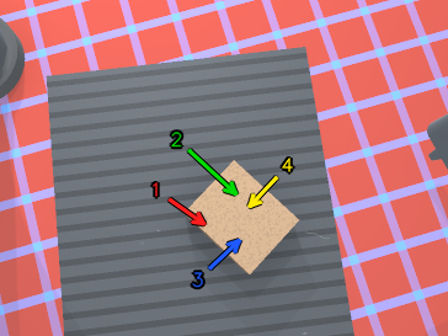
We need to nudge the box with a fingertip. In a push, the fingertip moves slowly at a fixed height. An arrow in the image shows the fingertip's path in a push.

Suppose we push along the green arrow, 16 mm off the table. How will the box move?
It slides, and turns clockwise by about 15° (seen from above).
